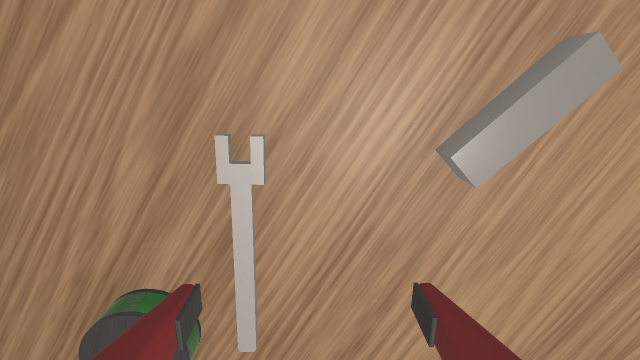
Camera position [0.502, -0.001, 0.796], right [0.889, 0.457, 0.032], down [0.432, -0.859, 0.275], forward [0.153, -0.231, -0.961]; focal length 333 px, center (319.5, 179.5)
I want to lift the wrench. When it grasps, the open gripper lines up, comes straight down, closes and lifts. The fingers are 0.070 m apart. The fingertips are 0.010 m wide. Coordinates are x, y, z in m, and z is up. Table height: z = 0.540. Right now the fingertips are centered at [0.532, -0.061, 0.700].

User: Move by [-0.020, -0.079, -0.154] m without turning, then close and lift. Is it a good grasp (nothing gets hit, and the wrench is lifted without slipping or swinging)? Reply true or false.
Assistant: true

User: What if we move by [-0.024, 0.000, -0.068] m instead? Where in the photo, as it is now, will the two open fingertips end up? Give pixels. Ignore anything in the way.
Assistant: [197, 197] and [333, 198]

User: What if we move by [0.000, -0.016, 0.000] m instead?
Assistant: [183, 331] and [387, 329]

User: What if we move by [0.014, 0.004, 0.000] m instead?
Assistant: [246, 304] and [453, 302]

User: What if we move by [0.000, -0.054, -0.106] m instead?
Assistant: [220, 262] and [324, 262]

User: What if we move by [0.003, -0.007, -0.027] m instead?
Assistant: [222, 272] and [390, 272]
